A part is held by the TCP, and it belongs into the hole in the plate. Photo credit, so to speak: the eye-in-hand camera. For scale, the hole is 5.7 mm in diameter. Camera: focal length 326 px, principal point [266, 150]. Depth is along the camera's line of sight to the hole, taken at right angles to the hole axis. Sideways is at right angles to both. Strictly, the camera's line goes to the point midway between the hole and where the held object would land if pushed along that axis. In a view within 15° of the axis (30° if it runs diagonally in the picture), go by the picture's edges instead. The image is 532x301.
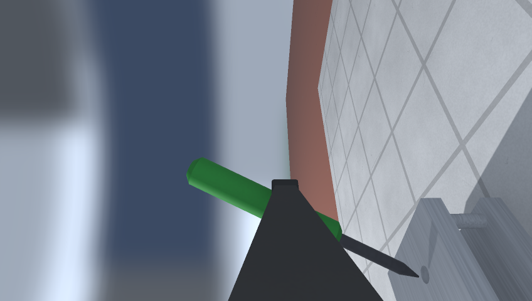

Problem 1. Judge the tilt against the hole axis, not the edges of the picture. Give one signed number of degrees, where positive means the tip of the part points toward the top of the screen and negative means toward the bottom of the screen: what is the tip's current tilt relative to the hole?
-24.7

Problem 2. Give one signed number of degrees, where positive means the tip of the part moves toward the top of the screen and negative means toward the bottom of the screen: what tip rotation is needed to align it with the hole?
24.7

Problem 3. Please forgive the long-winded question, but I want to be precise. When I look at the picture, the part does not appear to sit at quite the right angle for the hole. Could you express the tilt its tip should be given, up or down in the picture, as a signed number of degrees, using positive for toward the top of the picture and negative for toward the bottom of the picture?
+24.7°

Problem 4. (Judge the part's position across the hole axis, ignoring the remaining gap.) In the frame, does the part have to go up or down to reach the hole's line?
It has to go up in the frame.

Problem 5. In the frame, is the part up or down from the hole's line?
It's down from the line in the frame.

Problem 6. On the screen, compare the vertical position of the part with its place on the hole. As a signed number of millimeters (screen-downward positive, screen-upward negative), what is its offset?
+0.6 mm
